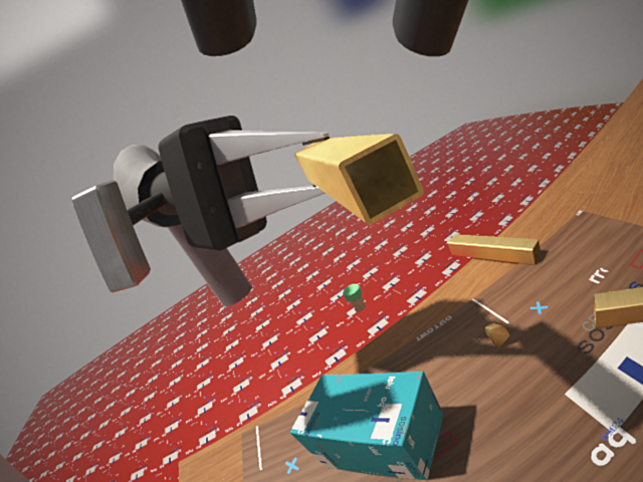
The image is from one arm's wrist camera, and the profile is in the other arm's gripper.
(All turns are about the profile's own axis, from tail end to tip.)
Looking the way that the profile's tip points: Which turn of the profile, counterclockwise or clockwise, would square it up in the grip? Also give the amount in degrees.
counterclockwise, 14°
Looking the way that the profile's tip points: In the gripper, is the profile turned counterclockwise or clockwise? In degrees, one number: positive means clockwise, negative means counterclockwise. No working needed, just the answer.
14
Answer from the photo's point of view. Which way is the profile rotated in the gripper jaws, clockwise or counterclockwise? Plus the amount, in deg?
counterclockwise, 14°
